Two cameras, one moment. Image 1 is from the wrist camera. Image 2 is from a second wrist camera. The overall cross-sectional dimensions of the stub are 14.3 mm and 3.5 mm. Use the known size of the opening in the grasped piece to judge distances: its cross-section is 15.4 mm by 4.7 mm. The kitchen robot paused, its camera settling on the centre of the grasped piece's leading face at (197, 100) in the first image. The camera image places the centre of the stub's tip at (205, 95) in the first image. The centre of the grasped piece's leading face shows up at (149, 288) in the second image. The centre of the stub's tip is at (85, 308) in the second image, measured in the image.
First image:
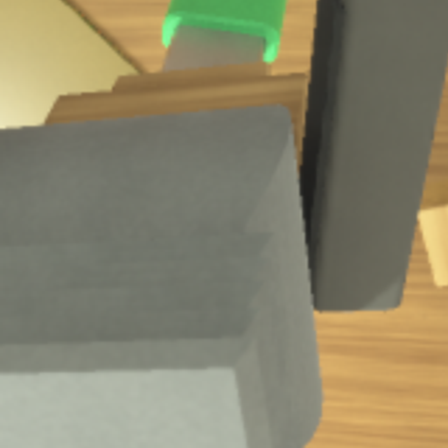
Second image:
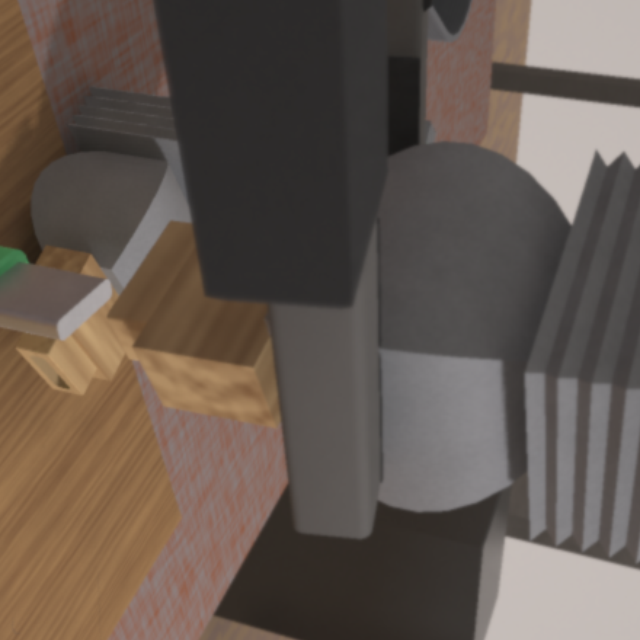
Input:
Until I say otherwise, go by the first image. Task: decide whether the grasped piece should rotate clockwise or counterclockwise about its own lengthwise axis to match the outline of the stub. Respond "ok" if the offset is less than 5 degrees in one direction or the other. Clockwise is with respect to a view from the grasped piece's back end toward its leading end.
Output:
Clockwise
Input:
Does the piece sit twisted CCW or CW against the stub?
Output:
It sits twisted 15° CCW.
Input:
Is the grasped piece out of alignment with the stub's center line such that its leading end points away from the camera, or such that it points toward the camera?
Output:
Away
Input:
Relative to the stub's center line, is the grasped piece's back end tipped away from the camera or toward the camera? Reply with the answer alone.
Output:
Toward
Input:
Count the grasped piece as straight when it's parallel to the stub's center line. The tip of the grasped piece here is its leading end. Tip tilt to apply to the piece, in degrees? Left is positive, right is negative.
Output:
+2°
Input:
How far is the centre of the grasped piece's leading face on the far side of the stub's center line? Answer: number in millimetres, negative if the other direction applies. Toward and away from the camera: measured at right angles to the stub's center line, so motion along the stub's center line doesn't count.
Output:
-6.1
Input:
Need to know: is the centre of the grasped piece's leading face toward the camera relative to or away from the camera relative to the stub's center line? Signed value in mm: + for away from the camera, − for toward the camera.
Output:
-6.1
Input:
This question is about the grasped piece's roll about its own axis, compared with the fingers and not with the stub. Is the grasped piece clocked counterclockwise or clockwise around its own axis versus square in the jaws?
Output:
Counterclockwise
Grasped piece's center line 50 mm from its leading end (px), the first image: (117, 334)
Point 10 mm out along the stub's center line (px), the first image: (196, 132)
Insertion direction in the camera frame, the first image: [0.17, -0.68, 0.71]
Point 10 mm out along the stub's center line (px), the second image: (143, 321)
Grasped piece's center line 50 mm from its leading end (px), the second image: (485, 339)
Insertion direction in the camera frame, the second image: [-0.94, -0.21, 0.25]
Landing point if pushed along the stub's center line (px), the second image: (76, 274)
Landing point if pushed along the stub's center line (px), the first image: (209, 55)
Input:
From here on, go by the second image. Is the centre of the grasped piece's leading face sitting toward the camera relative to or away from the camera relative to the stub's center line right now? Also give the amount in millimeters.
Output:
Toward, 3.8 mm
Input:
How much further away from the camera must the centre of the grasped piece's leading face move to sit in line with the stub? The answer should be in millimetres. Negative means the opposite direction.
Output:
3.8
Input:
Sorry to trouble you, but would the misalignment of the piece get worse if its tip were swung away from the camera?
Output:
Yes
